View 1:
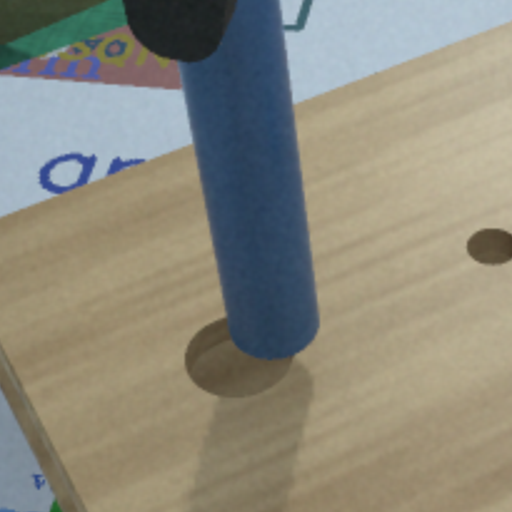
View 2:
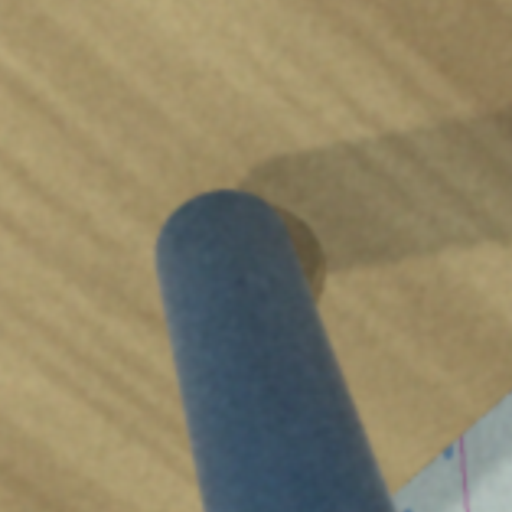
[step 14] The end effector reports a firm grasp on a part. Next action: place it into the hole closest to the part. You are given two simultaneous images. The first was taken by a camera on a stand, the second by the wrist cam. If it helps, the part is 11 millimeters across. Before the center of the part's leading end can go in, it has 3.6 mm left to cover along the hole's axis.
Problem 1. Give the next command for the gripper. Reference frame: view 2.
Tilt the part's rear end 3.5° to the left, pivoting on its leading end. Move the part 2 mm to the right and 4 mm away from the viewer. Then push it straight in.
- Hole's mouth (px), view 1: [239, 355]
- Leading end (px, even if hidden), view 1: [275, 329]
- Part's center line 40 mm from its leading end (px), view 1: [238, 93]
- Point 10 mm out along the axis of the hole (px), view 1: [230, 300]
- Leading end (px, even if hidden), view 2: [220, 248]
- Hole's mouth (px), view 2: [246, 276]
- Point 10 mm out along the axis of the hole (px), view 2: [254, 328]
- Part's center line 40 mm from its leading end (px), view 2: [293, 500]
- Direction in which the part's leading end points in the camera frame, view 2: [-0.01, -0.52, 0.85]
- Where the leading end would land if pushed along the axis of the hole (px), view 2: [218, 231]
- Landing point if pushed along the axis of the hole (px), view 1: [277, 348]

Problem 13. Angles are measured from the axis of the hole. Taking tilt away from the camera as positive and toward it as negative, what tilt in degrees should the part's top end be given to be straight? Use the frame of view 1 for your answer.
+3.3°
